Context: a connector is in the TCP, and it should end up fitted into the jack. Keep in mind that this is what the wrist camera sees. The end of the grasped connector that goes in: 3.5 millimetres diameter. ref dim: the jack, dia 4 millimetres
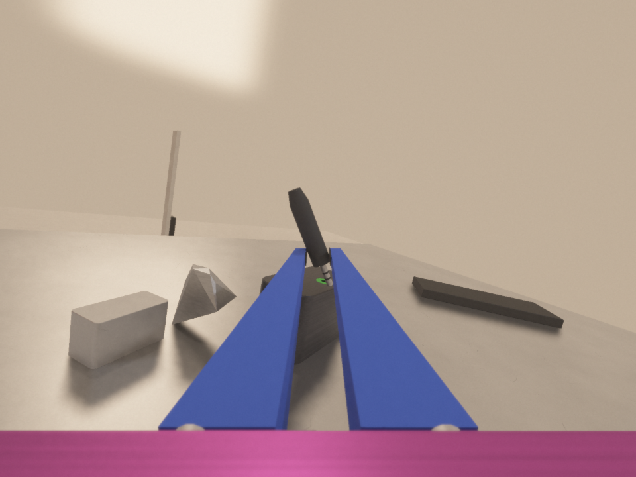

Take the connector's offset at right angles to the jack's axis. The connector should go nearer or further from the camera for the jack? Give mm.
Further, 12.2 mm.

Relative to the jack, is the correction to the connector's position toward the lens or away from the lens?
Away from the lens

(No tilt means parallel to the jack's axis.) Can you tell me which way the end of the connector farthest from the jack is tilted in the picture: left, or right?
Left

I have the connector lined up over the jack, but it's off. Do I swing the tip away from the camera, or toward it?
Toward the camera.

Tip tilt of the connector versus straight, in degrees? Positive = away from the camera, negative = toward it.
+10°

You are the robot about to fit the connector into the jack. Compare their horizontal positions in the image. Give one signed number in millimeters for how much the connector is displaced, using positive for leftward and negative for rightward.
-3.9 mm

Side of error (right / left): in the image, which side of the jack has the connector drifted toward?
Right
